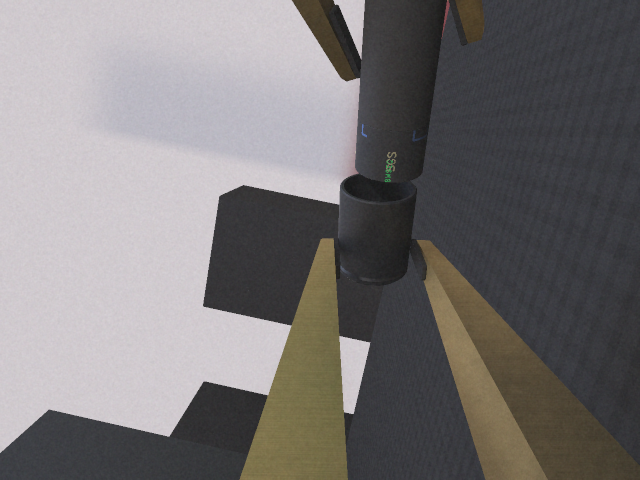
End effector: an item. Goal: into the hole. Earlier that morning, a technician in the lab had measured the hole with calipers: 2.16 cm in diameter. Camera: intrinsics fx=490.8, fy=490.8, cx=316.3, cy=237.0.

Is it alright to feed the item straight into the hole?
Not yet. Swing the item's rear end 2° away from the camera, pivoting on its tip. Move the item 3 mm left and 3 mm toward the camera. Then slide it straight in.
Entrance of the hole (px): (378, 186)
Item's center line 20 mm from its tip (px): (394, 105)
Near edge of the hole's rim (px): (376, 201)
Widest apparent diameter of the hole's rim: 69 px
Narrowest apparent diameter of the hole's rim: 28 px
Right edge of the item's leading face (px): (422, 171)
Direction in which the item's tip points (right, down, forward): [-0.01, 0.84, 0.54]

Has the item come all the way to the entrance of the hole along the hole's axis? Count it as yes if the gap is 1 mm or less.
No
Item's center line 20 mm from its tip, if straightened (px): (394, 104)
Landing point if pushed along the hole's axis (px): (387, 183)
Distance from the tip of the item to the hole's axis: 4 mm
